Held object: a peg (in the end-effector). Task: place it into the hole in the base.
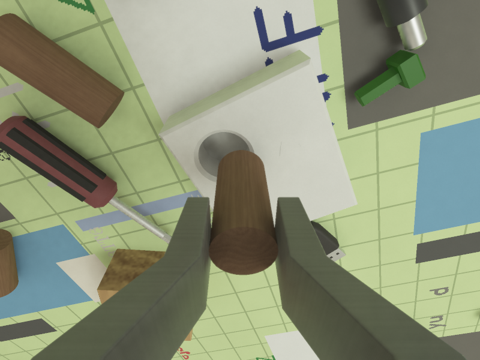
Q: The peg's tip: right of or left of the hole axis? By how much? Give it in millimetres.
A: Right, 7.9 mm

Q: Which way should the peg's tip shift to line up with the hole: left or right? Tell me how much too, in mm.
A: Left, 7.9 mm
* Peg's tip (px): (241, 171)
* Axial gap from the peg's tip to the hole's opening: 6.8 mm
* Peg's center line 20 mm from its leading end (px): (242, 197)
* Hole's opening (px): (224, 158)
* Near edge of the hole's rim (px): (224, 133)

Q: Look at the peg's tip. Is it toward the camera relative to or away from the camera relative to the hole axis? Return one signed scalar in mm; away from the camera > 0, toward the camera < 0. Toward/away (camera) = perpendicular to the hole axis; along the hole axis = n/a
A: 2.5

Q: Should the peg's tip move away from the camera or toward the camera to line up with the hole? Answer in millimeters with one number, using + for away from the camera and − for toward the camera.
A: -2.5
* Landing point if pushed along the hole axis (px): (241, 163)
